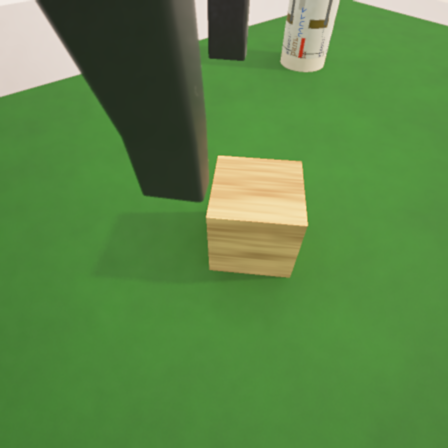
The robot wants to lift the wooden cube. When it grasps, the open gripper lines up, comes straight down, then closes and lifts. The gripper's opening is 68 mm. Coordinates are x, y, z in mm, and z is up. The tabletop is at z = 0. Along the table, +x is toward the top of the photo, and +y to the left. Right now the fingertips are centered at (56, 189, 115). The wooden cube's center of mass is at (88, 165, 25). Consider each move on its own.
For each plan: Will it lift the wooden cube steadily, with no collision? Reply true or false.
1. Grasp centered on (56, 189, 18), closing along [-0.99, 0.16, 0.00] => false
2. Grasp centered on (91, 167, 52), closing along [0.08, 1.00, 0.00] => false
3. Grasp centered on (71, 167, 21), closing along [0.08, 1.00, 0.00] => true
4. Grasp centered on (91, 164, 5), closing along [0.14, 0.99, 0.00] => true
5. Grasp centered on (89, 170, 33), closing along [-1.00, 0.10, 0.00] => true
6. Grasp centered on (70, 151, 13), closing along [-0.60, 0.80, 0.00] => false
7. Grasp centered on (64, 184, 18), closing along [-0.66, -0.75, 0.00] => false
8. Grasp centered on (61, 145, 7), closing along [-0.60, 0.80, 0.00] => false
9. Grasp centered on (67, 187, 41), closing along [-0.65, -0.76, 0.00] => false
